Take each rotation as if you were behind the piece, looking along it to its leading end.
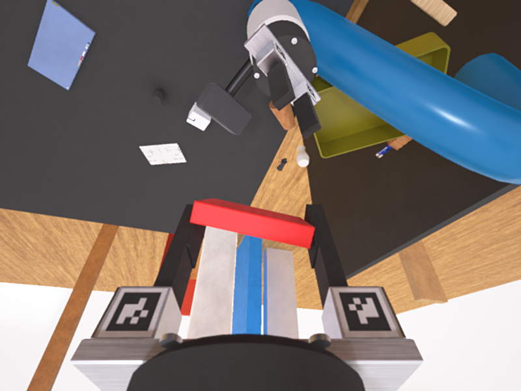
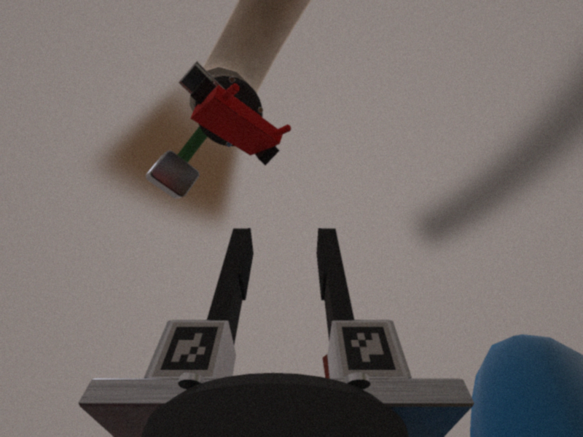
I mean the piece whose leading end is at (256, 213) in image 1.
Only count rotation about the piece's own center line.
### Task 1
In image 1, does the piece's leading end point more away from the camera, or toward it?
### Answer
away
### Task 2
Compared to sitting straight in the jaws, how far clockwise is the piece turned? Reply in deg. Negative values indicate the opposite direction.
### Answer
12.5
